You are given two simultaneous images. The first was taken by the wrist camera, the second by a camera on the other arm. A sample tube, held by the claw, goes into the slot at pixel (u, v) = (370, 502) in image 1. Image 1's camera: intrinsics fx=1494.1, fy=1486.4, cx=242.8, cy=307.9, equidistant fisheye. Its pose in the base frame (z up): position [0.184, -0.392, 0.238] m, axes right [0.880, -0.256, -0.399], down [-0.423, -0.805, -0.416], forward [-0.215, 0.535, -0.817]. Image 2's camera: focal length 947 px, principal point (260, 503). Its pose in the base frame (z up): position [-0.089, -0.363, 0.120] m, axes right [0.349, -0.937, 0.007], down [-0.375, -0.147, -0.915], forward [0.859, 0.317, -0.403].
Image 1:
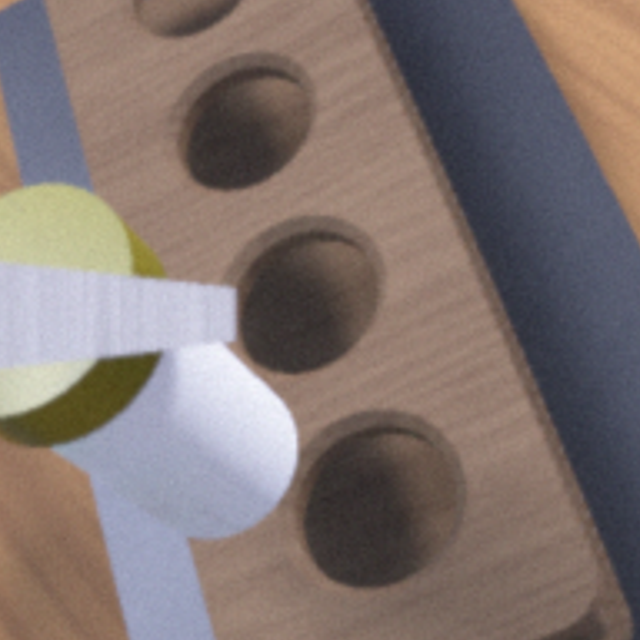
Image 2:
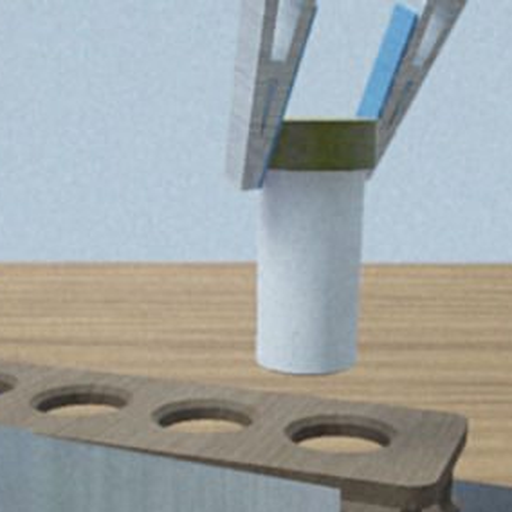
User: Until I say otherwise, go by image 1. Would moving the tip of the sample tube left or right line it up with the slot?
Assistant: right

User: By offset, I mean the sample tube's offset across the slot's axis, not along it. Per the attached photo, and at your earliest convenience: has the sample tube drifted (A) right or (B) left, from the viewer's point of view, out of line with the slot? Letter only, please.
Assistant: B
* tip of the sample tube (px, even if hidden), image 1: (221, 460)
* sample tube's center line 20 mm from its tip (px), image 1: (158, 410)
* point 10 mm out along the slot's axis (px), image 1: (347, 481)
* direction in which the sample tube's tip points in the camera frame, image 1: [0.40, 0.42, 0.82]
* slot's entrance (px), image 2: (340, 432)
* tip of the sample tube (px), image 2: (306, 363)
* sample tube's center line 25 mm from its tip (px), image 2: (309, 259)
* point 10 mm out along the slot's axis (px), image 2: (342, 395)
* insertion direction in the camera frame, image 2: [-0.01, 0.92, 0.40]
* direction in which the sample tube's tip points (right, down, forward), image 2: [-0.01, 0.92, 0.40]
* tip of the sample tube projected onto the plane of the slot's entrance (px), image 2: (304, 446)
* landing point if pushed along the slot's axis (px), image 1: (278, 506)
